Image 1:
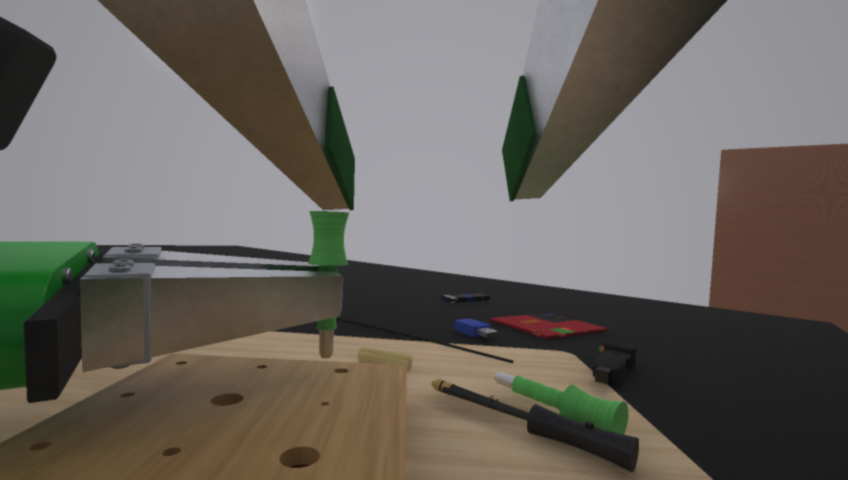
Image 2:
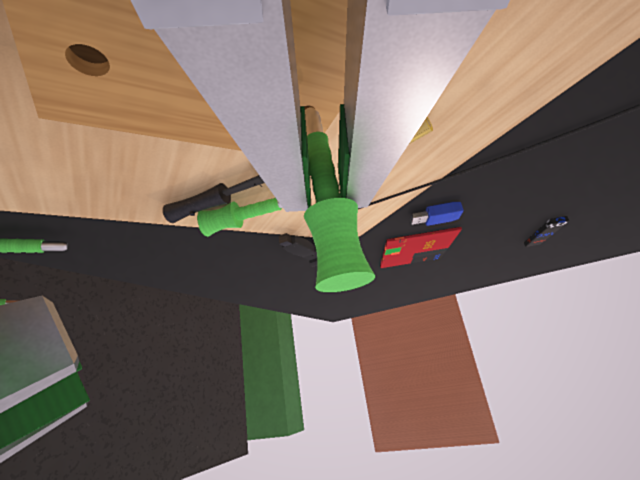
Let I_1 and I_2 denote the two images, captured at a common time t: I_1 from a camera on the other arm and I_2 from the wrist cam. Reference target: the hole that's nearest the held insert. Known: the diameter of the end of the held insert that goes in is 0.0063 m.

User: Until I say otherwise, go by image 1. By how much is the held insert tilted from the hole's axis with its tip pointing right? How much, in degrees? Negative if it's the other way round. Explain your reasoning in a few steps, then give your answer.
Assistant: Tip at [325, 357]
50 mm back along its center line: [328, 246]
If it were straight, that would be at [332, 246]
The difference has a component of 3.4 px left
At about 2.29 px/mm, that's 3.4 / 2.29 = 1.5 mm
Its back end leans asin(1.5 / 50) = 2° that way, so its tip points right
Final answer: +2
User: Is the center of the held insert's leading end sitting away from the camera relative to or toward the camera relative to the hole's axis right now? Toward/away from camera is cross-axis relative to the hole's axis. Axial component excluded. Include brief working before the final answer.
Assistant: Image 1: tip at [325, 357], hole at [341, 370]
Image 2: tip at [310, 111], hole at [307, 111]
Let g be the gap along the axis, d the offset away from image 1's camera, and s the offset to the right in image 1
s ≈ -7.2 mm
In image 1 it looks 5.8 mm out along the axis: 0.94 g + 0.33 d + 0.01 s = 5.8
In image 2 it looks 0.9 mm across the axis (right is positive): 0.93 d - 0.37 s = 0.9
Solving: g = 6.9 mm, d = -1.9 mm
Final answer: toward
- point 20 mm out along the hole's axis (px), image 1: [343, 327]
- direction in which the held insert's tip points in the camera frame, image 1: [-0.03, 1.00, 0.02]
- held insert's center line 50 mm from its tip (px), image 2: [335, 235]
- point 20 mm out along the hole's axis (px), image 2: [314, 154]
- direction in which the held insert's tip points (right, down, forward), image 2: [-0.17, -0.90, 0.40]
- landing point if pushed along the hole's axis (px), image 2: [307, 97]
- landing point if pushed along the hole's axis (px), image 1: [325, 372]
